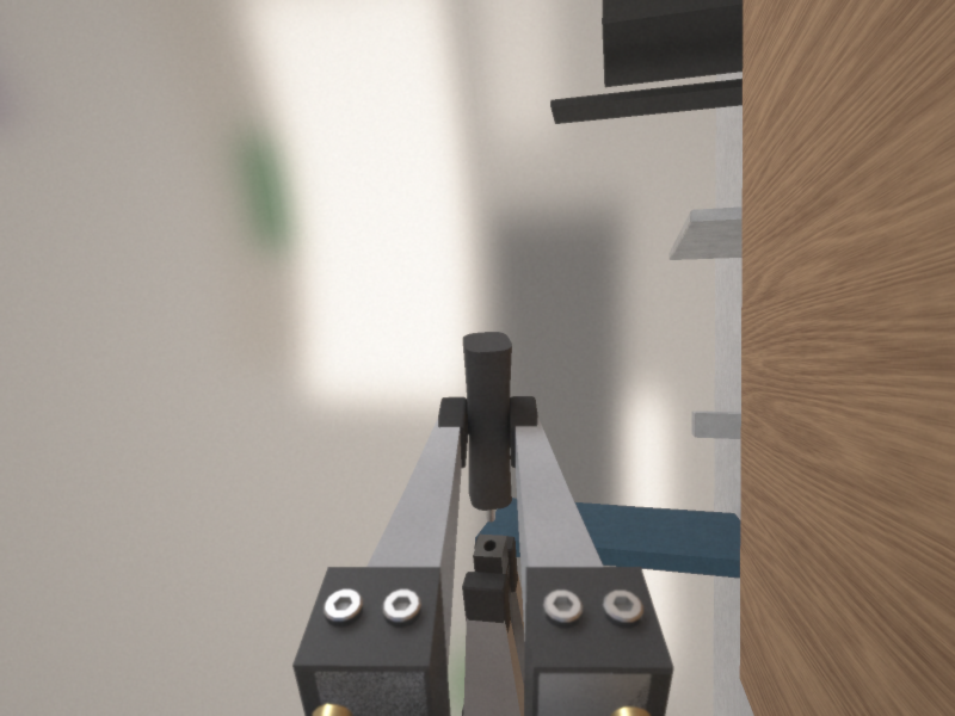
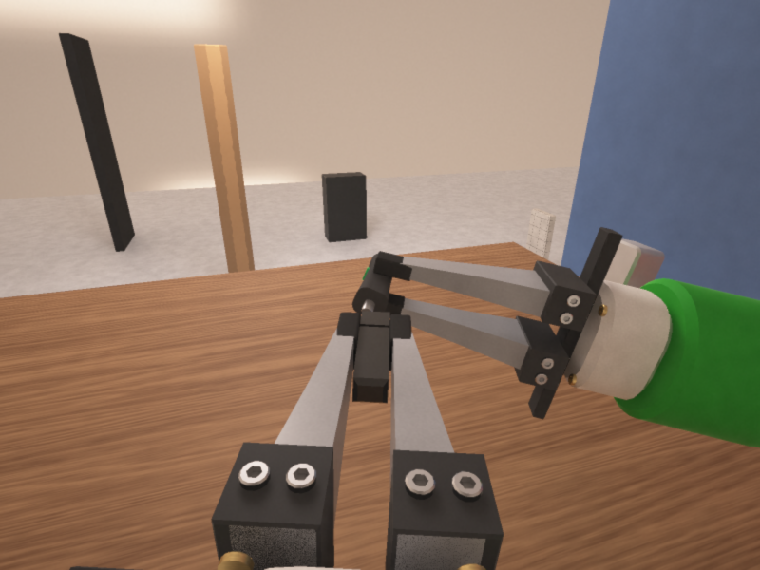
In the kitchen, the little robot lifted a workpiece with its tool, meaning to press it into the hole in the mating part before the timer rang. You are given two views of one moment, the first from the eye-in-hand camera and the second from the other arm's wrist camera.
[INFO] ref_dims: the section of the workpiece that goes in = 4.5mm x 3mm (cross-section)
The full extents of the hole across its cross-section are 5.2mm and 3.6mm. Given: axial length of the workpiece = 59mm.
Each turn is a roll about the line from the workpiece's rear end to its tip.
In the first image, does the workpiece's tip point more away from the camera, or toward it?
away
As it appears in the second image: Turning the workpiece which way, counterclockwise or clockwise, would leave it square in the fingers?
counterclockwise
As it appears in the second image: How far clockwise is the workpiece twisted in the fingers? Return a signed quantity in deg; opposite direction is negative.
11
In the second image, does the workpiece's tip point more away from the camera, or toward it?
toward
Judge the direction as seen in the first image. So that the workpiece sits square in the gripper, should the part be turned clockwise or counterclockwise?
clockwise
